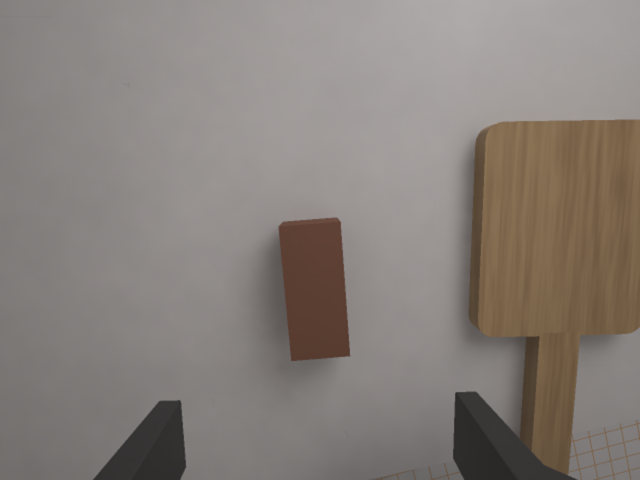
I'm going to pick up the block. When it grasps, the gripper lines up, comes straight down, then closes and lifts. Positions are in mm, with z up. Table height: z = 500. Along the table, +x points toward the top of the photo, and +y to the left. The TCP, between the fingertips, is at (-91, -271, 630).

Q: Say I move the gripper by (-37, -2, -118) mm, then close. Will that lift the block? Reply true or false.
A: false

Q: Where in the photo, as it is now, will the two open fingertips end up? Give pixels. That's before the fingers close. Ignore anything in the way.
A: (255, 364) and (384, 361)

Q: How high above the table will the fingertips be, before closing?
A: 12 mm

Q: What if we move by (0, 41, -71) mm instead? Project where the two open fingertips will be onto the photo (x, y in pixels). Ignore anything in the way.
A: (151, 339) and (317, 335)

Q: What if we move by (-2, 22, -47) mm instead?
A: (171, 366) and (362, 361)

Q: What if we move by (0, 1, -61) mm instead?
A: (226, 347) and (401, 343)

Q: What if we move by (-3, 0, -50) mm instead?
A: (224, 364) and (410, 358)

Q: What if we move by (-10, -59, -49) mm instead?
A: (358, 379) and (542, 374)
